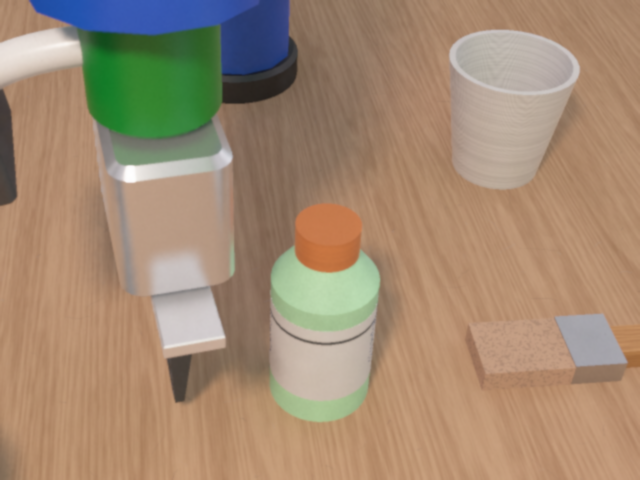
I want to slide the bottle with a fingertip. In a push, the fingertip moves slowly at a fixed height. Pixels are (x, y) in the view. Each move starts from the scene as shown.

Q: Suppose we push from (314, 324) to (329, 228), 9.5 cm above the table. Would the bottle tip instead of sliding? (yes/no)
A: yes

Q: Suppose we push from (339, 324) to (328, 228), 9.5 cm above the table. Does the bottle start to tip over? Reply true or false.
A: true
